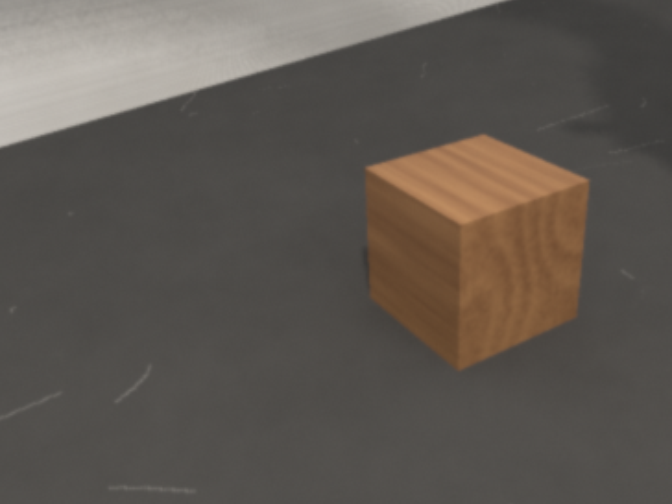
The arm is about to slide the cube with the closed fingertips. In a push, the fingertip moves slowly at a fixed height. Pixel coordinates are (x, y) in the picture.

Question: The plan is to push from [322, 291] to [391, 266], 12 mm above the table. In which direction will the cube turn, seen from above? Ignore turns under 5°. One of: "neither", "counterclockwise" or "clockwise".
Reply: clockwise
